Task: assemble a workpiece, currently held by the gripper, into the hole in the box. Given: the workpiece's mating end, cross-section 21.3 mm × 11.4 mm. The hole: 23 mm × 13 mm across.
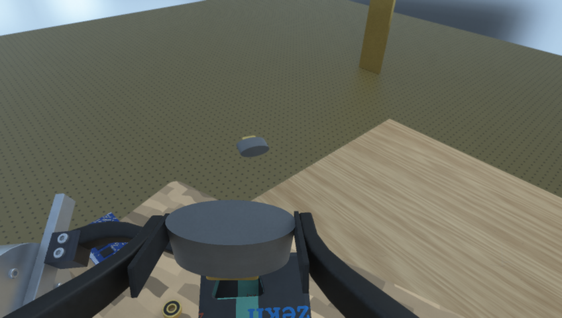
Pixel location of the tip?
(233, 267)

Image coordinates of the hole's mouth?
(238, 281)

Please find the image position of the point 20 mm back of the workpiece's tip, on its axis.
(232, 242)

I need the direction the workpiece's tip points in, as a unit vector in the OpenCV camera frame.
[-0.08, 0.69, 0.72]

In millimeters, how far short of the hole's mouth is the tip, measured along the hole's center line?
Unclear from nearly end-on: probably 9 to 27 mm. A side view would settle it.

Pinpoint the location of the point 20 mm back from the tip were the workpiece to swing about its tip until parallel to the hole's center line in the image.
(228, 254)

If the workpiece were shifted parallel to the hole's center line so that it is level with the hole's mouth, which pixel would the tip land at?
(236, 276)

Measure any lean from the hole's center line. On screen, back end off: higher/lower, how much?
Higher, 13°

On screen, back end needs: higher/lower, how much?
Lower, 13°

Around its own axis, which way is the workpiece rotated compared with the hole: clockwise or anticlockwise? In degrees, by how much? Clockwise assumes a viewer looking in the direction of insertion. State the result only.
Clockwise, 2 degrees

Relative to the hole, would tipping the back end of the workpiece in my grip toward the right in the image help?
No

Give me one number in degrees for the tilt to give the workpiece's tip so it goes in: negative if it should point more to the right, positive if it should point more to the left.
-3°

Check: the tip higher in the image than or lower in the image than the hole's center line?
Higher

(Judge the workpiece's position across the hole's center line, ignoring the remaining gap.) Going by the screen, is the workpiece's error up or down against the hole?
The error is up on the screen.

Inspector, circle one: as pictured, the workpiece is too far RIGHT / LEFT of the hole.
Left

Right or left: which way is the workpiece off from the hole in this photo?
It's off to the left.

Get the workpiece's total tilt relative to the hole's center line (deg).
13 degrees
